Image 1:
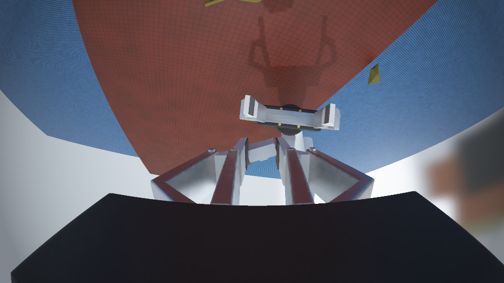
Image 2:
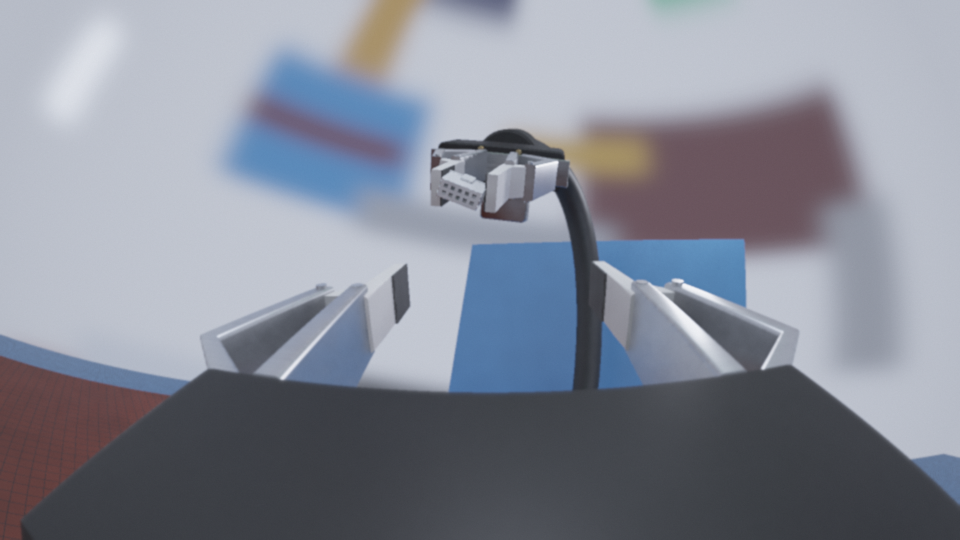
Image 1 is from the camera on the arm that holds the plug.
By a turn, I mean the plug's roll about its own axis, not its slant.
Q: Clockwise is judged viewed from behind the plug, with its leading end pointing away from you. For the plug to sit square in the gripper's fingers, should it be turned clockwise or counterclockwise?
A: clockwise

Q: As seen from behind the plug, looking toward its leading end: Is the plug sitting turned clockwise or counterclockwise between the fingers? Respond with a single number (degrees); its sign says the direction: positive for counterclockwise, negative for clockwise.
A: 17

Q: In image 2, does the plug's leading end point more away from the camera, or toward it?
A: toward

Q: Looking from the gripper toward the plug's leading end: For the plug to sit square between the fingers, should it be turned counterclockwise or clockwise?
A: clockwise

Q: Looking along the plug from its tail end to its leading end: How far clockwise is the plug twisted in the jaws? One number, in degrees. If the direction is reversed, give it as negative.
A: -17
